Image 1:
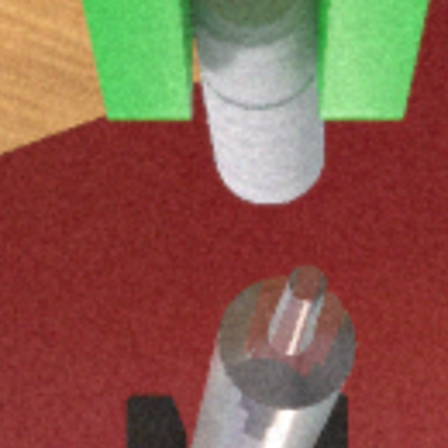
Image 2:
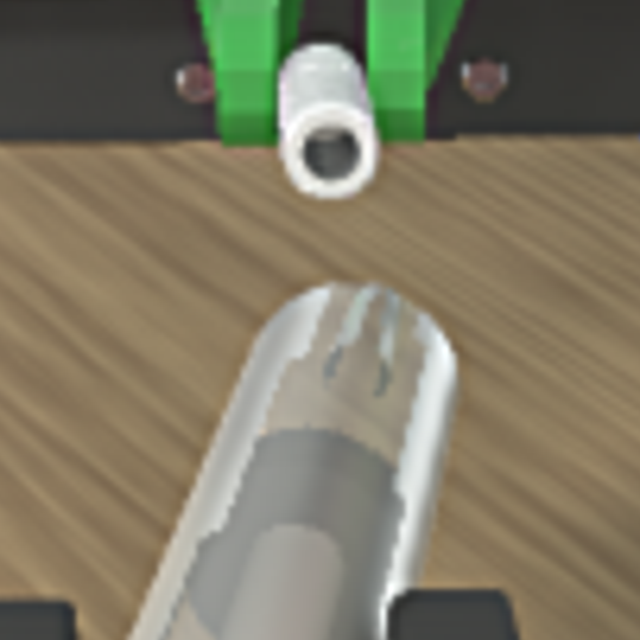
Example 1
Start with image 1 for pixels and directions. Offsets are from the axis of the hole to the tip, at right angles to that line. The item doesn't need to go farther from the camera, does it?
No, it doesn't.
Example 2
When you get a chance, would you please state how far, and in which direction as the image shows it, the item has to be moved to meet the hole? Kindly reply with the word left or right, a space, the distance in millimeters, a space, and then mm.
left 1.9 mm
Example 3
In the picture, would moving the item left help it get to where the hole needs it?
Yes
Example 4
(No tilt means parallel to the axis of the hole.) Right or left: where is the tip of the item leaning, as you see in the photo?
right
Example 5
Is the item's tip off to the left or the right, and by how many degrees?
The right, 7.7°
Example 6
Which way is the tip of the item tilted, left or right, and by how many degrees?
Right, 7.7 degrees
